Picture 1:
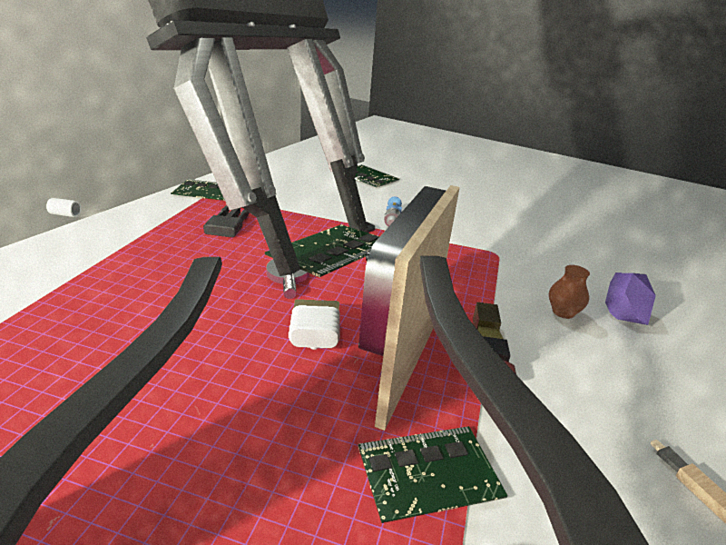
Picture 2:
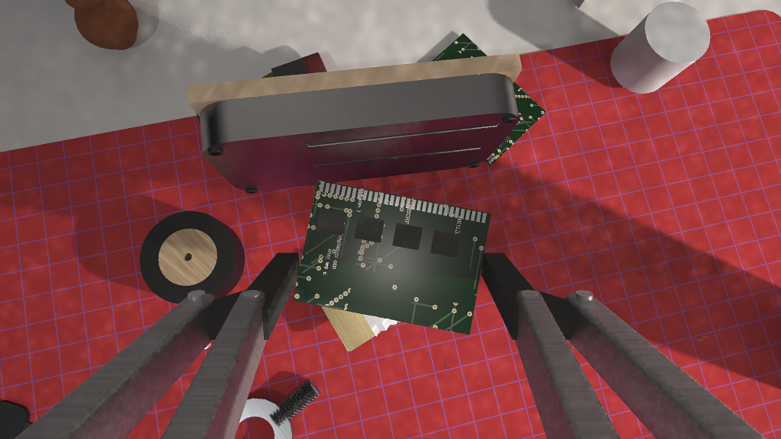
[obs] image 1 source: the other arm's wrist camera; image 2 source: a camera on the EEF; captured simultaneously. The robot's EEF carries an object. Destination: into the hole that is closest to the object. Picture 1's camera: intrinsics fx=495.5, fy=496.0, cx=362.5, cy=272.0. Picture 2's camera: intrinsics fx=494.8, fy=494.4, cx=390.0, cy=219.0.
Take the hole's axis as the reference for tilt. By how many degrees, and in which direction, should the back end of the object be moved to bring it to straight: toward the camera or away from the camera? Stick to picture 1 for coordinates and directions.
19°, toward the camera

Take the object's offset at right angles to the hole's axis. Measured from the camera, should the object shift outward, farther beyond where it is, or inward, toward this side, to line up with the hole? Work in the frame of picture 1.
Outward

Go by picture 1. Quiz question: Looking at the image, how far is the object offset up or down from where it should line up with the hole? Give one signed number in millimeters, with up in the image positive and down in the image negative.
+7 mm

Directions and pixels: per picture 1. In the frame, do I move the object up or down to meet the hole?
down

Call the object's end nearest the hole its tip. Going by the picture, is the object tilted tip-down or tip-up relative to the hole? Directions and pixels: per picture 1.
tip-down
